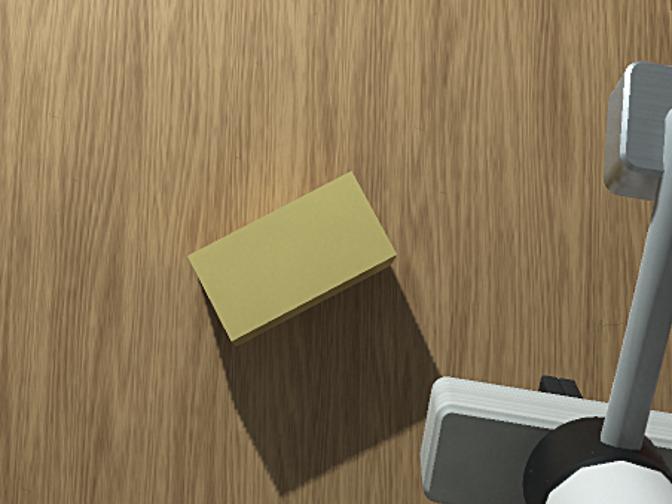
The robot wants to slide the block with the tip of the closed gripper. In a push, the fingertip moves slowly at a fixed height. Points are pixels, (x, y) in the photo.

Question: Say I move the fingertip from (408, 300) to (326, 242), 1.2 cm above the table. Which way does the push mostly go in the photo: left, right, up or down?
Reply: left

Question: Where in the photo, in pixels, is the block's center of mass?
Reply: (292, 260)

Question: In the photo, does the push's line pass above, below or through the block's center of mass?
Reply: Above it

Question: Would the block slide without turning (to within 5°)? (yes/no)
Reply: no
